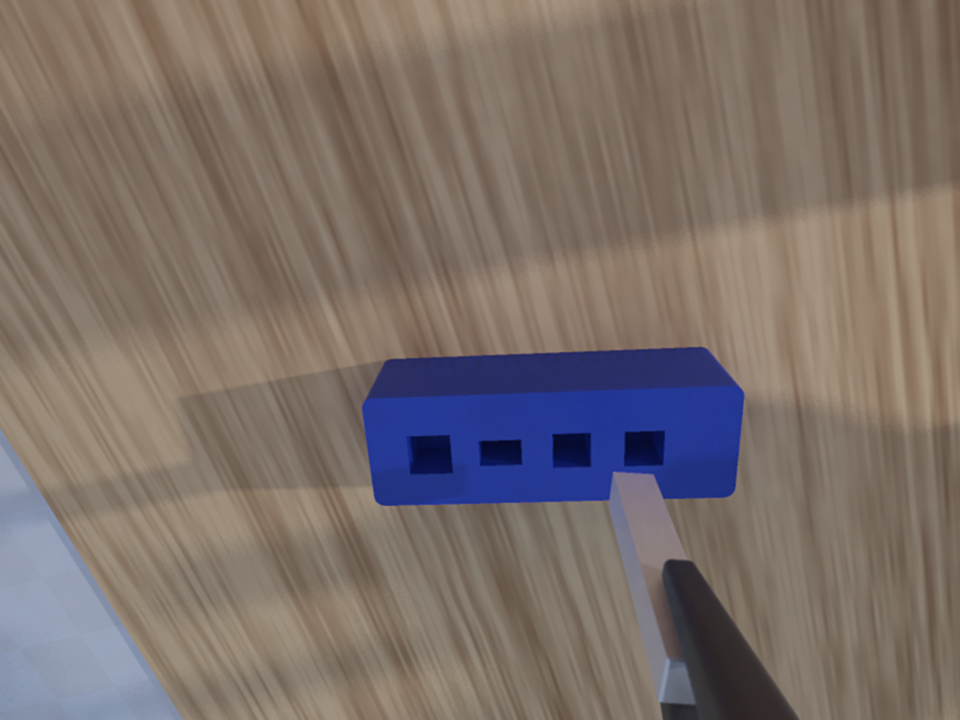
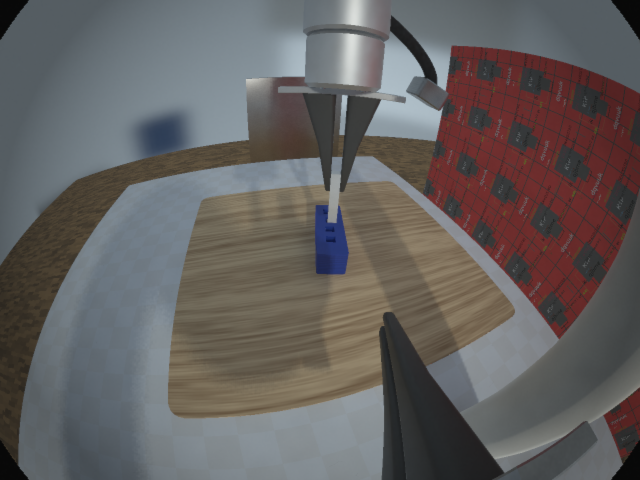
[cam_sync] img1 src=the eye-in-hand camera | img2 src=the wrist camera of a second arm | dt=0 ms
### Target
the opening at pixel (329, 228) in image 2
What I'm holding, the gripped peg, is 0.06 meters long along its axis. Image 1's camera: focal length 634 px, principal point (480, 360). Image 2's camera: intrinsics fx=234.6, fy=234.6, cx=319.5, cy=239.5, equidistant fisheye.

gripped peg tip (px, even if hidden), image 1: (630, 489)
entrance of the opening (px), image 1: (571, 450)
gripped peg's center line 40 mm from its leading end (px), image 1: (666, 599)
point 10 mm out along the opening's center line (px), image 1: (575, 468)
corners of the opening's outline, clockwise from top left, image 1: (552, 434), (591, 433), (591, 467), (552, 468)
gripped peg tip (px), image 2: (332, 220)
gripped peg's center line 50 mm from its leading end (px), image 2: (335, 181)
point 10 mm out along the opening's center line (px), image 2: (330, 222)
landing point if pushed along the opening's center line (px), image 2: (330, 235)
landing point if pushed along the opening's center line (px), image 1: (617, 448)
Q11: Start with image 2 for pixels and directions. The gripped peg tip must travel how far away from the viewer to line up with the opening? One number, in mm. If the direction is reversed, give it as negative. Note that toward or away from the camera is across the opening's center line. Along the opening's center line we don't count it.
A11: +13
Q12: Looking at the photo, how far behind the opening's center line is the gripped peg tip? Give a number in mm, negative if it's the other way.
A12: -13
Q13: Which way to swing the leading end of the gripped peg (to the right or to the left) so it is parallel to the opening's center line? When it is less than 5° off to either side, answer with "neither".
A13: neither
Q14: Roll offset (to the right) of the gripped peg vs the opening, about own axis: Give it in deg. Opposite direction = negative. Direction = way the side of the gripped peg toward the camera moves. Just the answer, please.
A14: -6
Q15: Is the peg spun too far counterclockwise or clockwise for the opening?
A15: Clockwise
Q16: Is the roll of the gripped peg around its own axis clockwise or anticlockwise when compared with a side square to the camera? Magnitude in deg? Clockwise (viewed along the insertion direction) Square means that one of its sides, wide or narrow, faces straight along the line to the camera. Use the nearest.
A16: Hard to tell from this view: somewhere between 28° clockwise and 22° anticlockwise. A closer look or another angle would help.
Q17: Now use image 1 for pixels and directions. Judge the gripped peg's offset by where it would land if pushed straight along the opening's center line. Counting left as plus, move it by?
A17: 13 mm
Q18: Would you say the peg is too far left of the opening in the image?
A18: No
